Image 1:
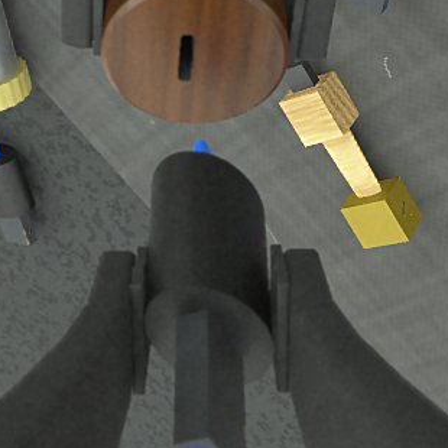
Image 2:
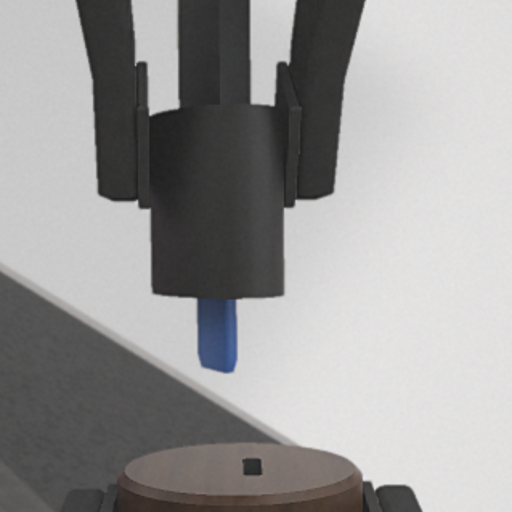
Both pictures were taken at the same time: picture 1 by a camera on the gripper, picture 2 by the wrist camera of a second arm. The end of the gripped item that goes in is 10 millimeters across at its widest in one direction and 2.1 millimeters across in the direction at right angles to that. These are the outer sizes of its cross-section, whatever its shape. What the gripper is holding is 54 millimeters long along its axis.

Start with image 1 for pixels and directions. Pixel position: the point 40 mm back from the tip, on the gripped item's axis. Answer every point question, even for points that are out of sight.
(210, 368)

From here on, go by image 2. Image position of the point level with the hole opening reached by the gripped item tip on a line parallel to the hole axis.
(218, 448)

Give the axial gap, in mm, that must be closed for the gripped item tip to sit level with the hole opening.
11 mm

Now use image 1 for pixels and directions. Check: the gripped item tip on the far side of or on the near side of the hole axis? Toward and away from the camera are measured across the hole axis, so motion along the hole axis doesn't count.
far side

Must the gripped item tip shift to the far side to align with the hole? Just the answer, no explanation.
no

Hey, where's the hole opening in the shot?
(186, 58)

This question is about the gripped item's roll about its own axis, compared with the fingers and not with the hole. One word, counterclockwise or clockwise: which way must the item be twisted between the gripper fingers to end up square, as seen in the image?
clockwise

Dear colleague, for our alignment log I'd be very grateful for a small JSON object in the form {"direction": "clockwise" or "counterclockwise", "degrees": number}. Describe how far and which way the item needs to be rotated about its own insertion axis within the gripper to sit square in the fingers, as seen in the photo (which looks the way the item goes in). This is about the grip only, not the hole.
{"direction": "clockwise", "degrees": 22}

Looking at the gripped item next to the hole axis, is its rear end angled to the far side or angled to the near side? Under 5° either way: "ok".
ok

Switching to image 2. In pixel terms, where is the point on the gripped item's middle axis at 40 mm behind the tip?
(213, 80)

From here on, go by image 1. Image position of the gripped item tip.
(208, 156)

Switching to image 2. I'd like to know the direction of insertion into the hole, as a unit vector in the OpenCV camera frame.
[0.01, 1.00, 0.07]

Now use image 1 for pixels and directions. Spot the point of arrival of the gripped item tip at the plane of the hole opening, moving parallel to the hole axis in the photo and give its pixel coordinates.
(208, 110)

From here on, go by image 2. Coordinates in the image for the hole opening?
(252, 466)

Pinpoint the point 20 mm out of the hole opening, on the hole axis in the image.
(250, 312)

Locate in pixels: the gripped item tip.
(217, 369)

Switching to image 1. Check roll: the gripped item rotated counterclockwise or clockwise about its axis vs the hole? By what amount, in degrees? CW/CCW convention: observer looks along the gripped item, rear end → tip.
counterclockwise, 27°

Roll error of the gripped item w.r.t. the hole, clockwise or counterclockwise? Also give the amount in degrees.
counterclockwise, 27°

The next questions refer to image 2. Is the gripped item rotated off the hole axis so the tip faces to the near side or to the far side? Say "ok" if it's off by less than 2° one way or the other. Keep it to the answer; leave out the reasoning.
ok

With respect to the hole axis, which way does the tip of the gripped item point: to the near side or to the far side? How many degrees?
0°

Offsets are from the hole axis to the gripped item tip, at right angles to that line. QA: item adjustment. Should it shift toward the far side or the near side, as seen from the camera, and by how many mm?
Near side, 12 mm

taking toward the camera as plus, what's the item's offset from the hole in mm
-12 mm

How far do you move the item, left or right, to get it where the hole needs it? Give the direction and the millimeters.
5 mm right

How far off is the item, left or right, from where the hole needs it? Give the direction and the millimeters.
5 mm left
